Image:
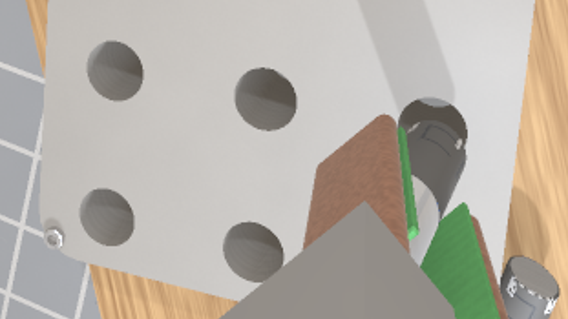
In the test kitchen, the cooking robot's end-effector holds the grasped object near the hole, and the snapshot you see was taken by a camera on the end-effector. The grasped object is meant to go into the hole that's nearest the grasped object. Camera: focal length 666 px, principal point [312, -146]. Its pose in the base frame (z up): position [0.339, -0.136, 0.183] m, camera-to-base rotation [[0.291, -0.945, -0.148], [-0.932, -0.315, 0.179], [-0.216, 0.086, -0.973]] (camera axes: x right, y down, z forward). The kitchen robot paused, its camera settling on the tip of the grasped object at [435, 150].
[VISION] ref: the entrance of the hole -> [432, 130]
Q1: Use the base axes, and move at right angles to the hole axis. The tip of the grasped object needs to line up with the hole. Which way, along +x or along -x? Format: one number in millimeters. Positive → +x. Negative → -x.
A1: +1
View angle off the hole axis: 27°
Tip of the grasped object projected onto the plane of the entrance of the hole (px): [436, 138]

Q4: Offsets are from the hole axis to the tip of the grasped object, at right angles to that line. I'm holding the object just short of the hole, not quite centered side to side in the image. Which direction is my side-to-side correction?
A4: Leftward.

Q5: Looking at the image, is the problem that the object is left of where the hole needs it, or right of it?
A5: It's right of it.

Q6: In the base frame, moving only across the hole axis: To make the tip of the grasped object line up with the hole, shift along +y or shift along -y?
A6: +y

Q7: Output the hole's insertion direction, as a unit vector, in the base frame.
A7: [0.00, 0.00, -1.00]
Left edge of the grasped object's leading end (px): [405, 142]

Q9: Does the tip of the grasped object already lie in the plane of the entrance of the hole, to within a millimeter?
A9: No
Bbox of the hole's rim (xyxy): [397, 97, 467, 163]

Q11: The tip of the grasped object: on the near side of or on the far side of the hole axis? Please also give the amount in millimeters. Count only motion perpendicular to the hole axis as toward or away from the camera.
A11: Far side, 2 mm

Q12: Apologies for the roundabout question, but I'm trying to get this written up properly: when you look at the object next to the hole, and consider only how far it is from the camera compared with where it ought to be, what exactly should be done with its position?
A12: Move it closer to the camera
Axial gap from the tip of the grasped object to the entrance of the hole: 5 mm
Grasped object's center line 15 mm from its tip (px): [417, 182]

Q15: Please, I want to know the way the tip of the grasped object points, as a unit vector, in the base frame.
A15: [0.02, -0.21, -0.98]

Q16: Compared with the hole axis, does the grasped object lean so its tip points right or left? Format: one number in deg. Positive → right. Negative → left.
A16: +12
